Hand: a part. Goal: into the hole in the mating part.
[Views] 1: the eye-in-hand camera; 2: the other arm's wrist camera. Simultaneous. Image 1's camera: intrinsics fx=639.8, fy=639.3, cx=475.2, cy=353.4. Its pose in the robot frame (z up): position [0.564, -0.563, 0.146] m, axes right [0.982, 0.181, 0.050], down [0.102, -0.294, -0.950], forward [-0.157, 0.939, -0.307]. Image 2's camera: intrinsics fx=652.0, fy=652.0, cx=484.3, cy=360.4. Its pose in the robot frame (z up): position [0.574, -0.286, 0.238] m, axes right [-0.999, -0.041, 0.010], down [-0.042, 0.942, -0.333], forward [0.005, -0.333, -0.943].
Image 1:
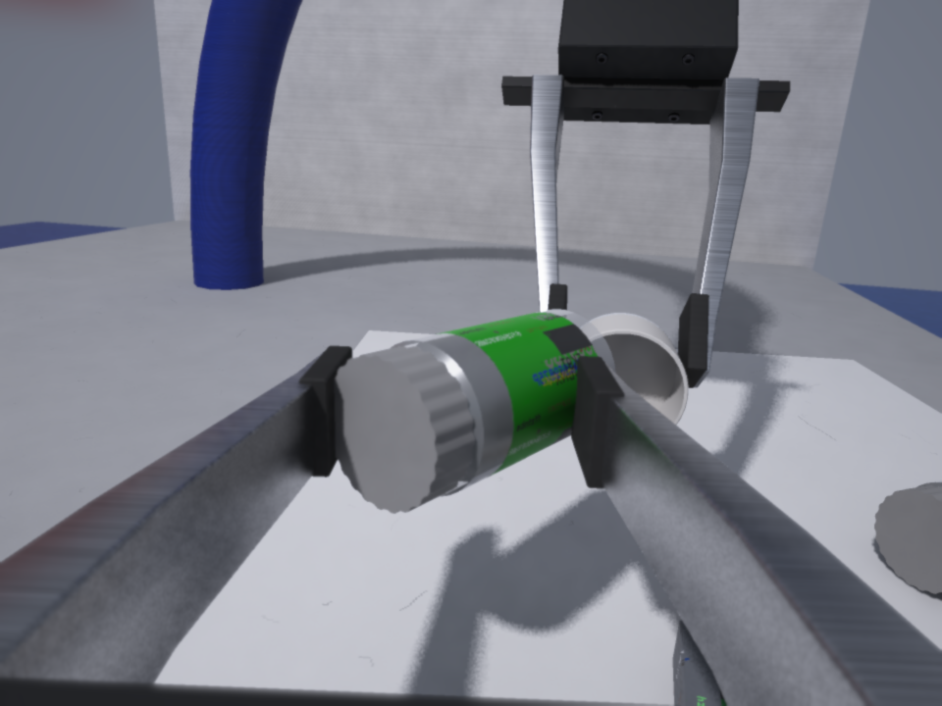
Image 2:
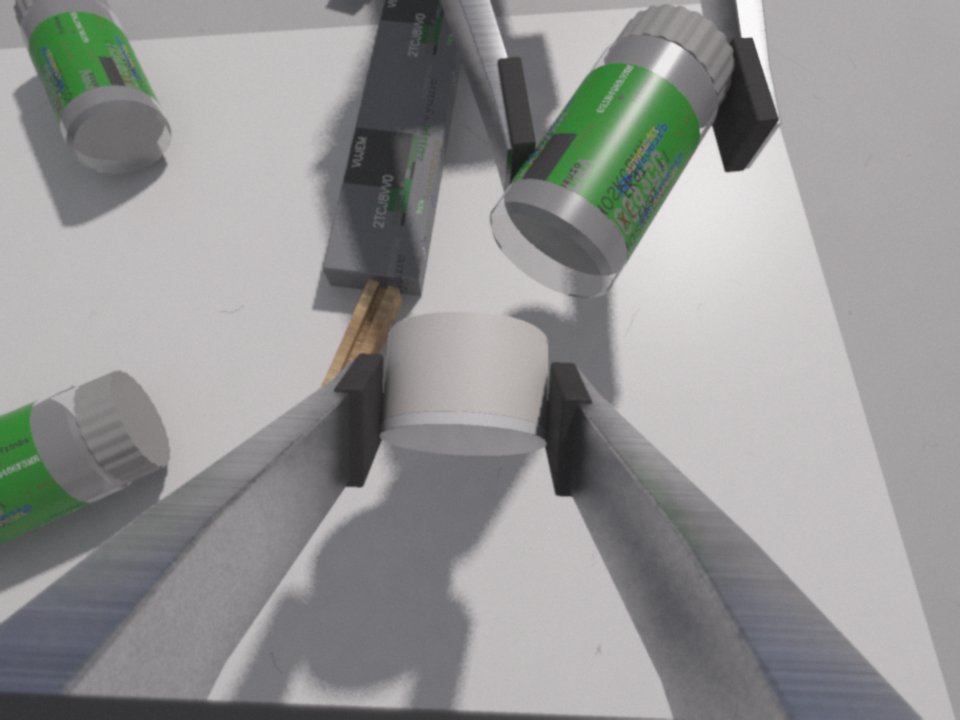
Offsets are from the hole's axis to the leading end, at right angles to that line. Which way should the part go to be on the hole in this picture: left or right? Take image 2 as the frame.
left

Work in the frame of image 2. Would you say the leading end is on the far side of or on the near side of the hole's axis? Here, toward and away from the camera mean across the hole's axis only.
Near side

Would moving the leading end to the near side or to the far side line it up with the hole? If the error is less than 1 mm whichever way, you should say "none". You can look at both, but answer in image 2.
Far side

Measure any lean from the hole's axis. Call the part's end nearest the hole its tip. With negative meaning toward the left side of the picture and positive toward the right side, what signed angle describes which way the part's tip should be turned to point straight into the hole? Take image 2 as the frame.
+29.7°

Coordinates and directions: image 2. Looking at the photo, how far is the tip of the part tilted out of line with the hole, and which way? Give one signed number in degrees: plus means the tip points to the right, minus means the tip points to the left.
-29.7°

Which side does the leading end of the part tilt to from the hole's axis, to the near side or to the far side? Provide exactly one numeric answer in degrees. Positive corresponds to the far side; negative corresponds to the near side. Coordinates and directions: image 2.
-0.7
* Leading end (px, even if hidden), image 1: [563, 369]
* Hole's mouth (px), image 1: [621, 392]
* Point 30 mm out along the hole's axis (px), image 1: [625, 423]
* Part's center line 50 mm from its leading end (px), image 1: [457, 406]
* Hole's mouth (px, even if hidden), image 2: [468, 340]
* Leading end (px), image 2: [545, 257]
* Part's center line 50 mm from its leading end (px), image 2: [633, 124]
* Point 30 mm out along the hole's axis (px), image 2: [473, 242]
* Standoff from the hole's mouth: 20.2 mm
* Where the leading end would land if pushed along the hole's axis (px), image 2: [544, 328]
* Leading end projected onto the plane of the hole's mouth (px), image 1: [566, 352]
